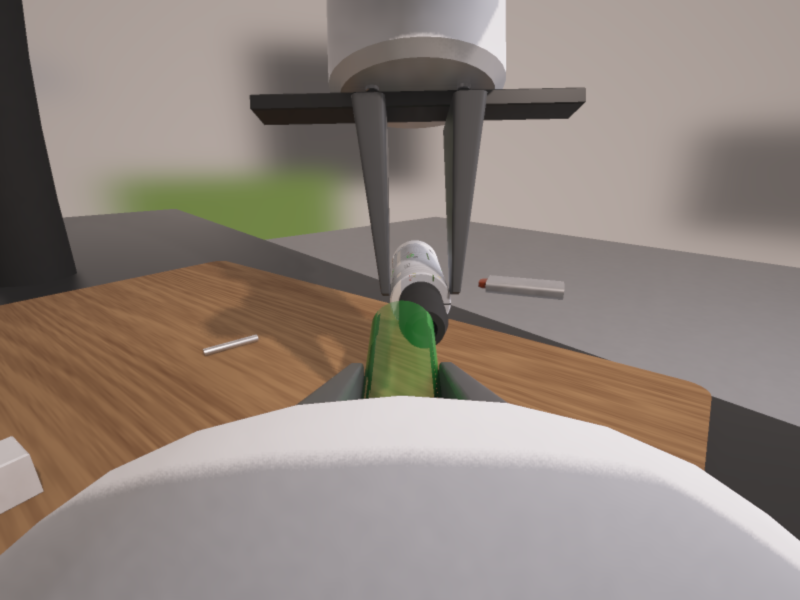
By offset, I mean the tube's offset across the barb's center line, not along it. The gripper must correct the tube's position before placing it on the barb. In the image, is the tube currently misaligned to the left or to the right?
To the left
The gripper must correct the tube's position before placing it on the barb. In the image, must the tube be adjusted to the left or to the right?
To the right
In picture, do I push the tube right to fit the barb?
Yes
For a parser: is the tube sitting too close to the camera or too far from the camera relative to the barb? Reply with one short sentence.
It is too close to the camera.
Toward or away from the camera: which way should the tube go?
Away from the camera
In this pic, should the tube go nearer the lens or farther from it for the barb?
Farther
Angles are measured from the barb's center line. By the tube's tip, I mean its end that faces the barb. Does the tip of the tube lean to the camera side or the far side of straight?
It leans to the camera side, by 9°.
